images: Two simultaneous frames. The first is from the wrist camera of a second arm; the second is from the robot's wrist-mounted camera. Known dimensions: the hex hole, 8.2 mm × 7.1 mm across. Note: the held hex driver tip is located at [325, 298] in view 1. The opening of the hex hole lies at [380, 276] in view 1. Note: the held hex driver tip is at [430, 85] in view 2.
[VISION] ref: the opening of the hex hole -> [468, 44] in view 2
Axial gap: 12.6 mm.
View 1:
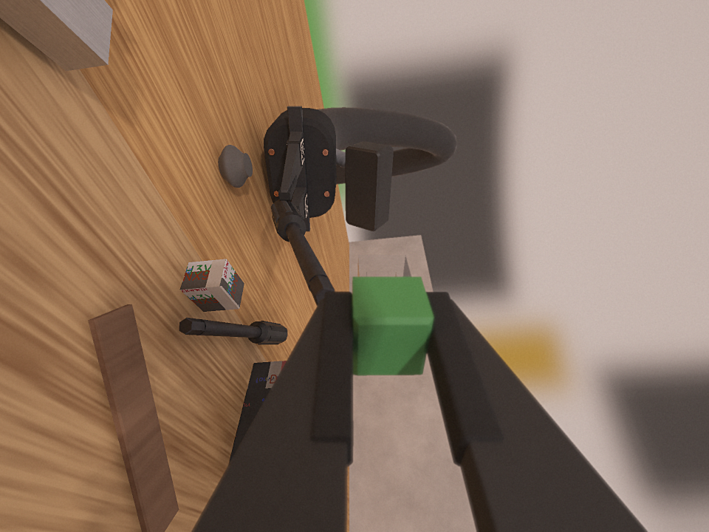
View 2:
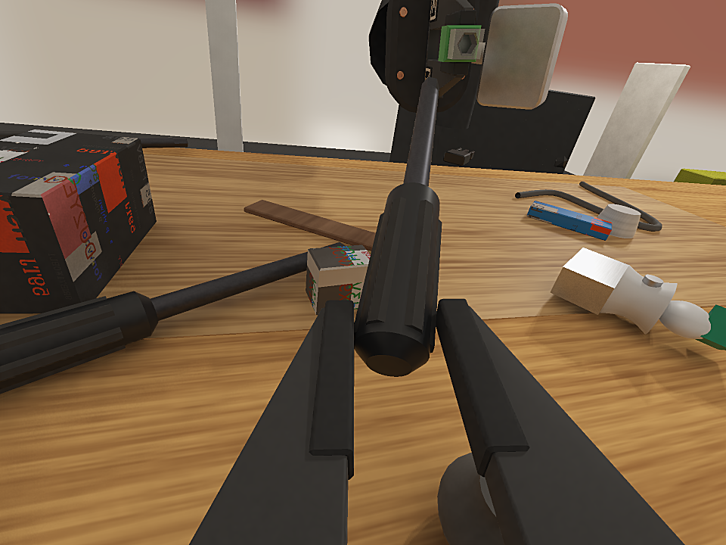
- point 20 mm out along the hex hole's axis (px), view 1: [374, 236]
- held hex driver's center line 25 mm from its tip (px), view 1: [311, 268]
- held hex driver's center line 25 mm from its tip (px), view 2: [426, 111]
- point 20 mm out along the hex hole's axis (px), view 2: [482, 44]
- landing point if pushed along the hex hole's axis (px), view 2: [425, 82]
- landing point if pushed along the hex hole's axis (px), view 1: [323, 327]
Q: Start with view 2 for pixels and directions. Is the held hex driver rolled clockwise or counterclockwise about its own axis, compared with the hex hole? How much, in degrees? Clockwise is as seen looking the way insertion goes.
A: 9° clockwise
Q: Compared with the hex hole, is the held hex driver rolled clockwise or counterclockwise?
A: clockwise
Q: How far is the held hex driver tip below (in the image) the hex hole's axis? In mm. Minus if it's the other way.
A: 15
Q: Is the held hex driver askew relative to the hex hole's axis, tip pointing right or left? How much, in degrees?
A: 12° right
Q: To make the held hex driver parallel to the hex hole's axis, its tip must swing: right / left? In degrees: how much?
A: 12° left
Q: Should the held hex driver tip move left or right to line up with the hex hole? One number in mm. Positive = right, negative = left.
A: 17
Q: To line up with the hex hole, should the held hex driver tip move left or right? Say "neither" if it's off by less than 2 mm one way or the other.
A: right
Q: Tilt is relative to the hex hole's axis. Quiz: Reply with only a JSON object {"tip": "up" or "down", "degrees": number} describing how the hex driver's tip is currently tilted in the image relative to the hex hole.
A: {"tip": "up", "degrees": 16}
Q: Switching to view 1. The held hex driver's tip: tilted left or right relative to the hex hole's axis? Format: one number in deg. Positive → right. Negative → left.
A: 16
